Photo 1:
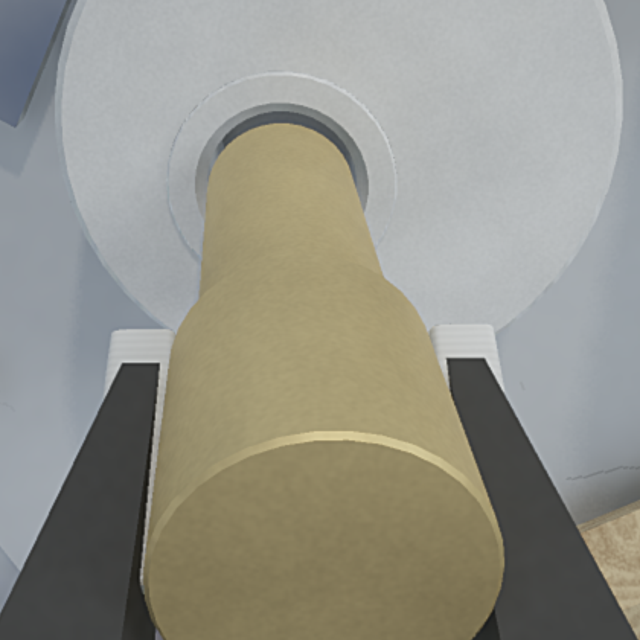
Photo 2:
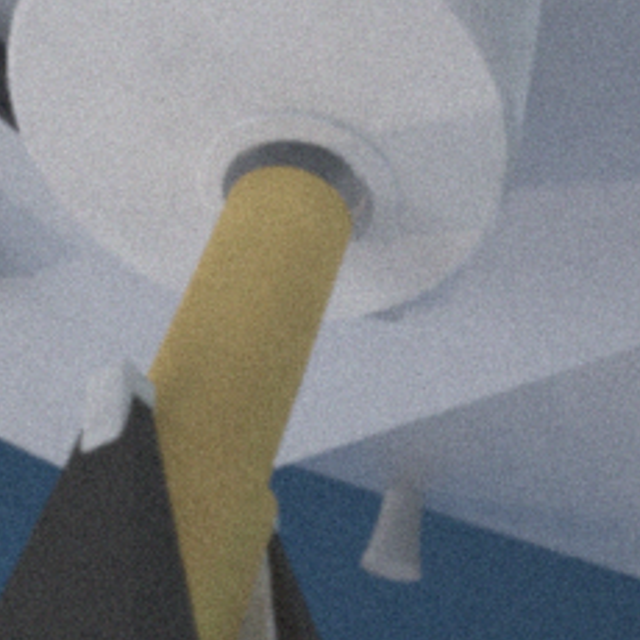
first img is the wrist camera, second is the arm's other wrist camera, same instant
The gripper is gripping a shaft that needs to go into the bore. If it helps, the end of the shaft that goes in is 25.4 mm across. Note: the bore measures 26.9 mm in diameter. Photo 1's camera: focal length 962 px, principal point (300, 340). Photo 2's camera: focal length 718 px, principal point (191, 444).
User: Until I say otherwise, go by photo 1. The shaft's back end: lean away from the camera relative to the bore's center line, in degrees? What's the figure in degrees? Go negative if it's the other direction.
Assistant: -1

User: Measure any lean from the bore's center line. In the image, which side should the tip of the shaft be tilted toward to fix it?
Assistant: Right

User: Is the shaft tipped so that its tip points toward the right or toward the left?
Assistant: Its tip points toward the left.

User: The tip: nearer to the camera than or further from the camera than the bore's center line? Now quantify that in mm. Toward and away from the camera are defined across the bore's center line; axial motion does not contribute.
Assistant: 0.5 mm nearer
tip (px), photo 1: (280, 195)
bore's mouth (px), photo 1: (281, 189)
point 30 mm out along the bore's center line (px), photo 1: (275, 258)
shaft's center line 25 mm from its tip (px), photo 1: (287, 253)
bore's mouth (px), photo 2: (295, 202)
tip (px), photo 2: (288, 220)
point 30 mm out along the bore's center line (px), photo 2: (257, 322)
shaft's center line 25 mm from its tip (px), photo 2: (250, 315)
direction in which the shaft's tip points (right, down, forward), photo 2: [0.33, -0.83, 0.44]
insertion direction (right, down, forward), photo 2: [0.29, -0.87, 0.40]
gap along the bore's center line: 4.7 mm
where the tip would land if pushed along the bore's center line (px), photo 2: (293, 203)
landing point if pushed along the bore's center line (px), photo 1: (281, 186)

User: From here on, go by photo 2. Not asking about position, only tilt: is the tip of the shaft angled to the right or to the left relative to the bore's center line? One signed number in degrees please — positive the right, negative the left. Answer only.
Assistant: 3

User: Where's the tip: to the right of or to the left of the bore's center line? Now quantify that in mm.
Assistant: 0.4 mm left
